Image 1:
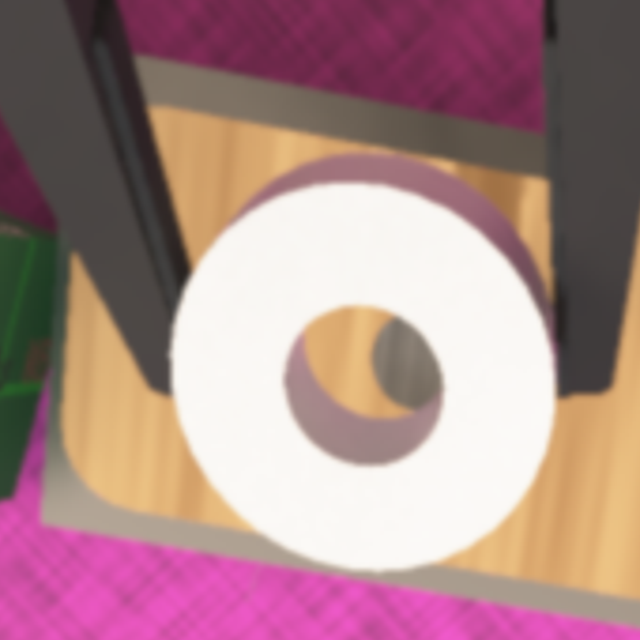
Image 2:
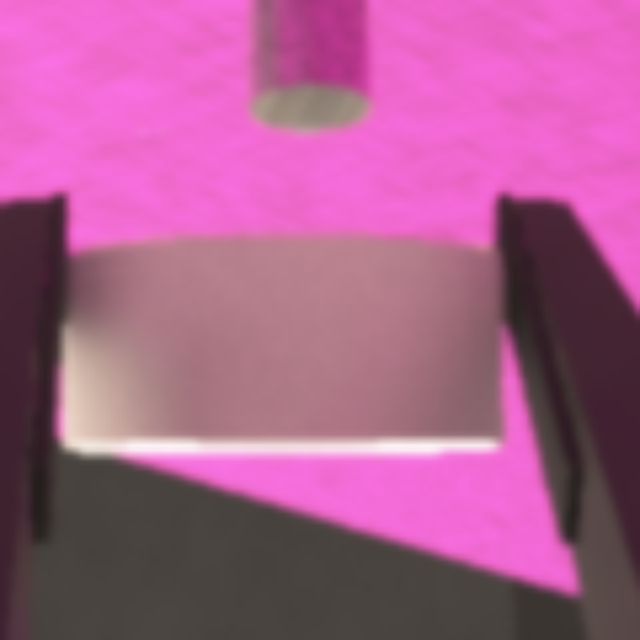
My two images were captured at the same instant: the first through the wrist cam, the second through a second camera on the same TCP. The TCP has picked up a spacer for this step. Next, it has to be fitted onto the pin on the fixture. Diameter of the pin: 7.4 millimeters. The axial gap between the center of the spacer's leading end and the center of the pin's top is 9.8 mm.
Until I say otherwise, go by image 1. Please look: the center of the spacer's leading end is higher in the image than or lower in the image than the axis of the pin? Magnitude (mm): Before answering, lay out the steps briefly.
Leading end at (379, 342), pin at (418, 361)
Gap along the axis ≈ 9.8 mm
Pushed straight on, it lands at (393, 340)
Its miss has a component of 20.7 px up in the image
Scale that way ≈ 13.73 px/mm
Offset = 20.7 / 13.73 = 1.5 mm
Answer: higher, 1.5 mm
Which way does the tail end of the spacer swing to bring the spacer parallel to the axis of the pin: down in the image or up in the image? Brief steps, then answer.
Leading end at (379, 342)
10 mm back along its center line: (366, 382)
If it were straight, that would be at (363, 344)
The difference has a component of 37.8 px down in the image
At about 15.68 px/mm, that's 37.8 / 15.68 = 2.4 mm
Its tail end leans asin(2.4 / 10) = 14° that way, so its leading end points up in the image
Answer: up
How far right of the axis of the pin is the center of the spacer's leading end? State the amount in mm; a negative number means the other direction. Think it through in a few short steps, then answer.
Leading end at (379, 342), pin at (418, 361)
Gap along the axis ≈ 9.8 mm
Pushed straight on, it lands at (393, 340)
Its miss has a component of 24.4 px left
Scale that way ≈ 12.95 px/mm
Offset = 24.4 / 12.95 = 1.9 mm
Answer: -1.9
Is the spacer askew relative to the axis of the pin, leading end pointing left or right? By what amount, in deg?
0°
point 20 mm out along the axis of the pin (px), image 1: (391, 368)
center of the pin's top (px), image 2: (310, 109)
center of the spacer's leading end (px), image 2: (282, 254)
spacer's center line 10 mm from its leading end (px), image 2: (284, 425)
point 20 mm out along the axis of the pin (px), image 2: (317, 429)
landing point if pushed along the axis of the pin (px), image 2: (280, 99)
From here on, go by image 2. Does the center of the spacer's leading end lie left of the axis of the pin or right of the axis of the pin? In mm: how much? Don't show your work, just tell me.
left, 1.8 mm
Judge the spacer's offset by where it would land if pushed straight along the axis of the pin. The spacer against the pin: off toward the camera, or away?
toward the camera
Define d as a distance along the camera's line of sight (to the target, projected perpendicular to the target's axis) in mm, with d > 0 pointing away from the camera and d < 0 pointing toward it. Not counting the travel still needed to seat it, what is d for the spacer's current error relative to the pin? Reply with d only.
-1.6
